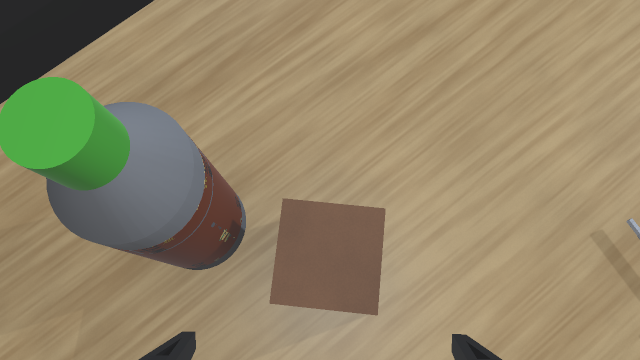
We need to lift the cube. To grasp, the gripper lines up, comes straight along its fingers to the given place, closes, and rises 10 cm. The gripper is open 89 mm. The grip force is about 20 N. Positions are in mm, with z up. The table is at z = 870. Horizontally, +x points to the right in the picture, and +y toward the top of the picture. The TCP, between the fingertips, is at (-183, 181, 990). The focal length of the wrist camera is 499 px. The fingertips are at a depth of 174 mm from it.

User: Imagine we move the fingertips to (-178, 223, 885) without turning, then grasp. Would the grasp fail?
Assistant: No.

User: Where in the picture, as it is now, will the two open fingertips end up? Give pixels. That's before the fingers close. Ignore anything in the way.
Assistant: (257, 253) and (413, 254)

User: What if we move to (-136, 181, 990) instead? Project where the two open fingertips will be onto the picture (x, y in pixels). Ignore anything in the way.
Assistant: (328, 340) and (587, 342)

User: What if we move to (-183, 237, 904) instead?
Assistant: (243, 222) and (408, 222)

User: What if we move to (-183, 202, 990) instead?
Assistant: (199, 277) and (447, 279)

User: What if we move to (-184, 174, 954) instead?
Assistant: (215, 351) and (429, 353)
